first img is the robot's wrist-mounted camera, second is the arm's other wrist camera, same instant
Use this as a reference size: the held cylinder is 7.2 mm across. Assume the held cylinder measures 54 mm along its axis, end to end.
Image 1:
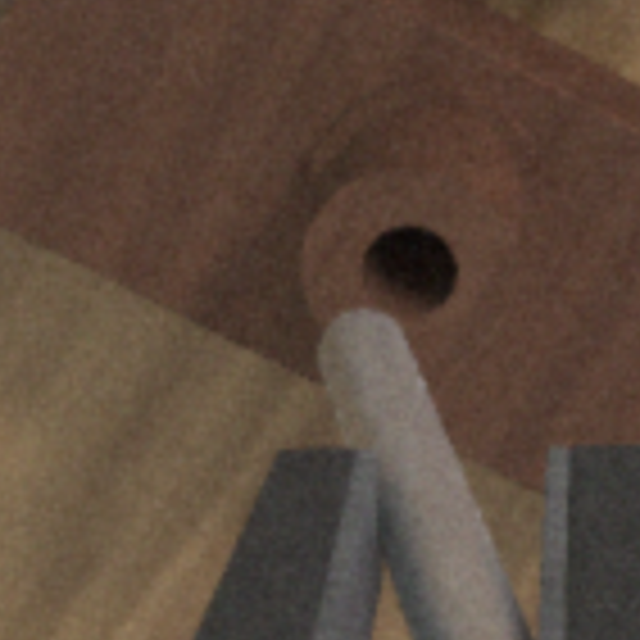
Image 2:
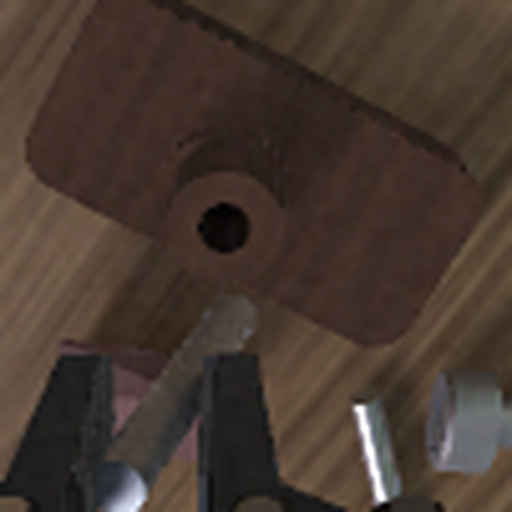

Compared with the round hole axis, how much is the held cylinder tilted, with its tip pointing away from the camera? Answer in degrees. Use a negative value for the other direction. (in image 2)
1
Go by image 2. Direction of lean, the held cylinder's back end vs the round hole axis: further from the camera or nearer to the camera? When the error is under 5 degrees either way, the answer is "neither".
neither
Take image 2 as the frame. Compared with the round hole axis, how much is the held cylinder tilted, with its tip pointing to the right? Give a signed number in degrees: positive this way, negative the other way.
15
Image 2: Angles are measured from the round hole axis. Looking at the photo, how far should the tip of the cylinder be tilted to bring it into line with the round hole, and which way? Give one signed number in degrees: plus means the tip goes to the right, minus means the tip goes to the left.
-15°
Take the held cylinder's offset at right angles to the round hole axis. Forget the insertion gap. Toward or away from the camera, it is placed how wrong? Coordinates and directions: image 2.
Too far away from the camera
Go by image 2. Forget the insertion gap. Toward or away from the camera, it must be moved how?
Toward the camera
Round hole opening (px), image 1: (409, 270)
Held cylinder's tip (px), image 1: (361, 350)
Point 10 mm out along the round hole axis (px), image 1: (400, 310)
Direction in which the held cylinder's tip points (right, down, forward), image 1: [-0.24, -0.29, 0.93]
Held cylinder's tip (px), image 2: (233, 314)
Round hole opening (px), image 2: (224, 228)
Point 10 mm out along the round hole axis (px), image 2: (224, 248)
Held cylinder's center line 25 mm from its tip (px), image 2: (187, 382)
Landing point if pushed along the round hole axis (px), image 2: (233, 249)
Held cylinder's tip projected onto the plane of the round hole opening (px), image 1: (392, 231)
